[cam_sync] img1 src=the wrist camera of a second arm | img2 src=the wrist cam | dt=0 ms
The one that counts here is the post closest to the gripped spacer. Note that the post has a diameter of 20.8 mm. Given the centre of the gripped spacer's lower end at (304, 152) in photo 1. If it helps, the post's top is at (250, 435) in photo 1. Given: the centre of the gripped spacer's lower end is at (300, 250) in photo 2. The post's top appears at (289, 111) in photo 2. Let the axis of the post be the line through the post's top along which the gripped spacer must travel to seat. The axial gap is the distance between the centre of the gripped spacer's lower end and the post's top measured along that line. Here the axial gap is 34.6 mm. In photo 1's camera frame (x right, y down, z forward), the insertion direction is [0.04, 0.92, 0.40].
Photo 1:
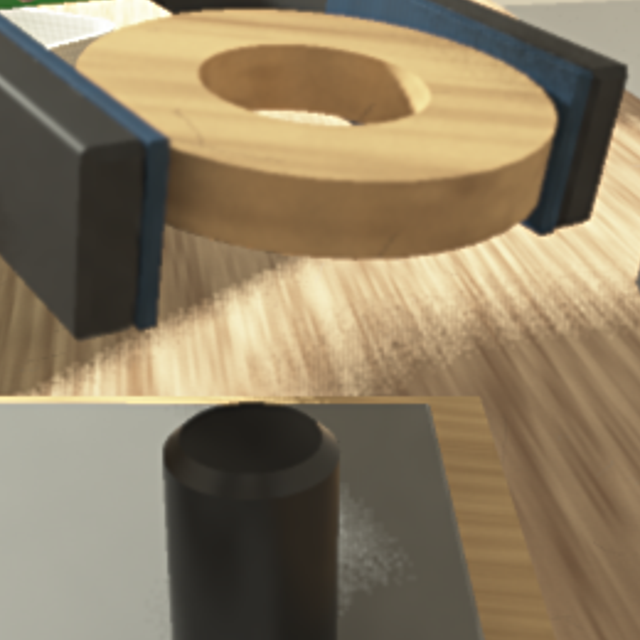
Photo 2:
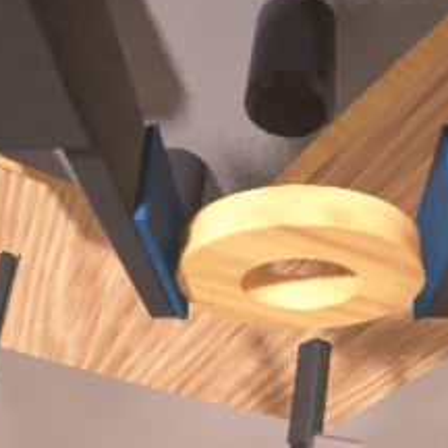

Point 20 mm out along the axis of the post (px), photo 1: (247, 276)
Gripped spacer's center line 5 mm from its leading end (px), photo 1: (309, 106)
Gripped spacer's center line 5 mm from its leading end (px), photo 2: (300, 273)
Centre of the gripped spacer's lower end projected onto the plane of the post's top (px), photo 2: (307, 127)
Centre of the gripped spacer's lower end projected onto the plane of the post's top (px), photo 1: (303, 443)
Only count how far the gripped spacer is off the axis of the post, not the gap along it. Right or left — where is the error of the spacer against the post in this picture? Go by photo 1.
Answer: Right
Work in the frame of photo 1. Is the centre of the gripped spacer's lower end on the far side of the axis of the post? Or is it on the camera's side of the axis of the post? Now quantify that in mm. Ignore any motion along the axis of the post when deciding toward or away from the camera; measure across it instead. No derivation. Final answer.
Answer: Camera's side, 1.8 mm
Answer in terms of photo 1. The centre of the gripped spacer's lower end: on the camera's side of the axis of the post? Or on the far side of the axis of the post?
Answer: Camera's side
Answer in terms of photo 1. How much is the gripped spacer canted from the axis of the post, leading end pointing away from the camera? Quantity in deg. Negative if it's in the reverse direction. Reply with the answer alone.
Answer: +5.6
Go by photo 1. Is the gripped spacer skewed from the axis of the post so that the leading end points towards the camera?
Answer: No
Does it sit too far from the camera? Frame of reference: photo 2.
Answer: Yes.
